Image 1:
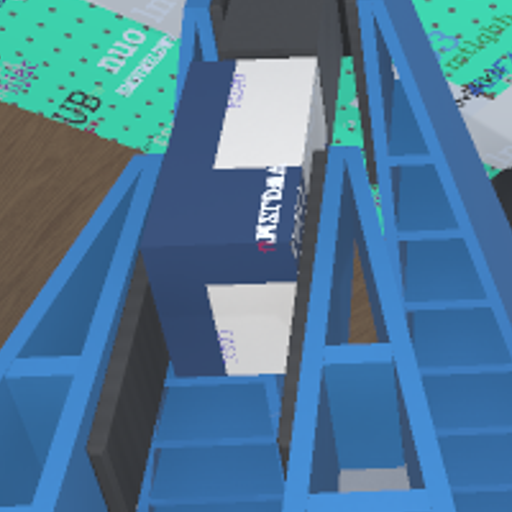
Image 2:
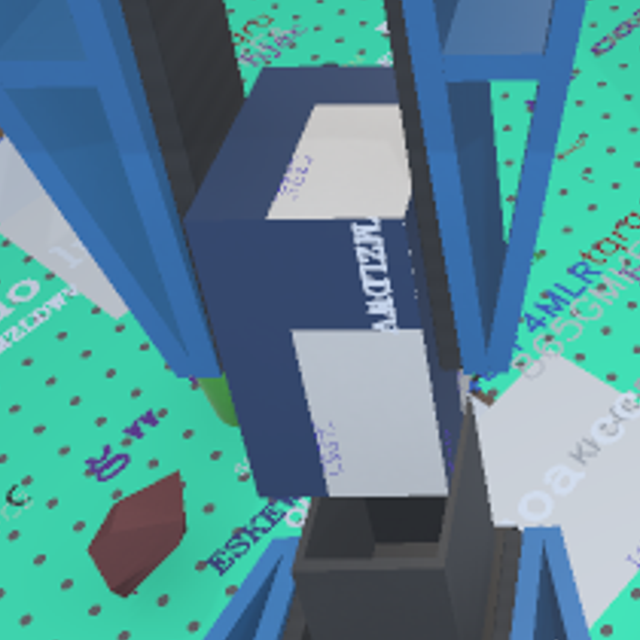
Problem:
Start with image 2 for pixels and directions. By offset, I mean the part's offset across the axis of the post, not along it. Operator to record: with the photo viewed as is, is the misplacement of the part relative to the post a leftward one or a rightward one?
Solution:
Rightward

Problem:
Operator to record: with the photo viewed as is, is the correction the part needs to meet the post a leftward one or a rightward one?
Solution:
Leftward

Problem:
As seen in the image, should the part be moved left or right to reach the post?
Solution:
Left

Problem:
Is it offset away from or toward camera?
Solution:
Away

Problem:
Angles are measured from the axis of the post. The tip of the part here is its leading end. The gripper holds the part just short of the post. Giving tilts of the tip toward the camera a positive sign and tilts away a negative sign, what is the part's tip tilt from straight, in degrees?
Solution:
+2°

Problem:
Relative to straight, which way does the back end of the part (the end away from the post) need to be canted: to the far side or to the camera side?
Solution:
Camera side
